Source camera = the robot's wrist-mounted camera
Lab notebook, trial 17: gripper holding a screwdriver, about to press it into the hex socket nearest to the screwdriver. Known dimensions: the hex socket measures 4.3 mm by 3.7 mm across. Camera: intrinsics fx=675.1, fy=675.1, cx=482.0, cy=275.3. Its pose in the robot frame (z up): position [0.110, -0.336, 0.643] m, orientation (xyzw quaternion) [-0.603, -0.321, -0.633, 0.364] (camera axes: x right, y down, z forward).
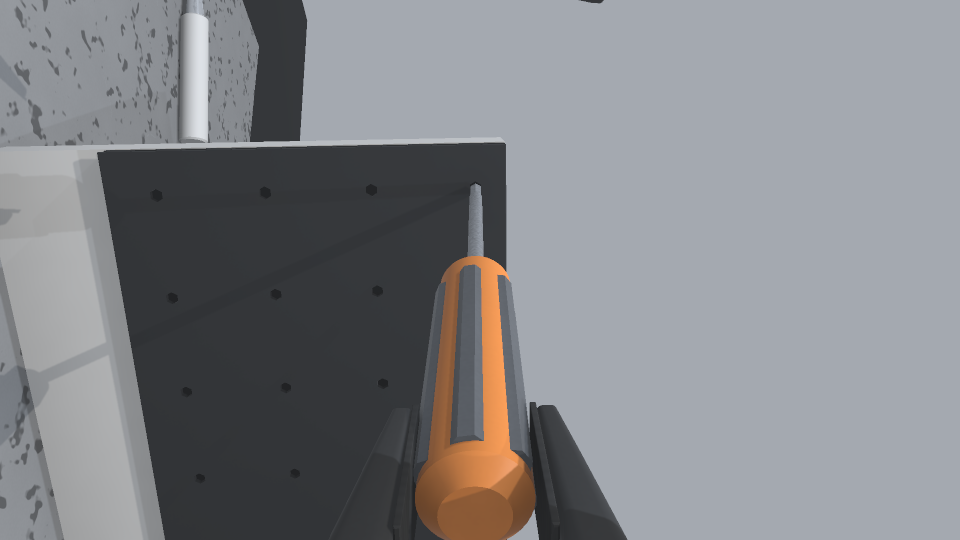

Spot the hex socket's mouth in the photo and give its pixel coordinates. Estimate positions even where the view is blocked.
[475, 187]
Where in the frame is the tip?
[475, 189]
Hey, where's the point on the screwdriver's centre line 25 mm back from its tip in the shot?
[475, 211]
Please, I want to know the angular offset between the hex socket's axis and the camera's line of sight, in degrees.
10
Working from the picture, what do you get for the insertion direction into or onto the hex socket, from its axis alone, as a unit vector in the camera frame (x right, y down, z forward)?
[-0.07, -0.29, 0.95]
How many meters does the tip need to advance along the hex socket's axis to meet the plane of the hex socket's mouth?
Unclear when looking along the axis: about 0.0000 to 0.0180 m. A side view would settle it.
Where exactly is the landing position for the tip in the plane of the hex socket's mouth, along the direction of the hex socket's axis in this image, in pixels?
[475, 188]
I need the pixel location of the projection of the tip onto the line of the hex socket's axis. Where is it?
[475, 188]
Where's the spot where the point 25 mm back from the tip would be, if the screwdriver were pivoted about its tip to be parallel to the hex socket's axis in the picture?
[481, 203]
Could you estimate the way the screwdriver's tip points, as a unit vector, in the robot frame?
[0.16, 0.98, 0.07]
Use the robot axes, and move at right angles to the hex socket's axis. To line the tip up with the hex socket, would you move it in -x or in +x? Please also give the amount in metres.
0.0001 m -x
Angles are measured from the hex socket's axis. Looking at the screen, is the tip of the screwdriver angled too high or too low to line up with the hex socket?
Too high
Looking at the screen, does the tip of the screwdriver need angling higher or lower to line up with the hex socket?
Lower
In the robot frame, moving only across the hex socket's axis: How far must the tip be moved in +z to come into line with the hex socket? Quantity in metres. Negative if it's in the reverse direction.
0.0000
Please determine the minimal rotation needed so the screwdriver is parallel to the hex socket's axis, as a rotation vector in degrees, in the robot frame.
[-4, 1, -6]
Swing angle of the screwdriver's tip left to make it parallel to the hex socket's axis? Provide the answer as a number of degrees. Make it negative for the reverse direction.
+4
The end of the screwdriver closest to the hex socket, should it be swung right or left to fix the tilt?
It should be swung left.
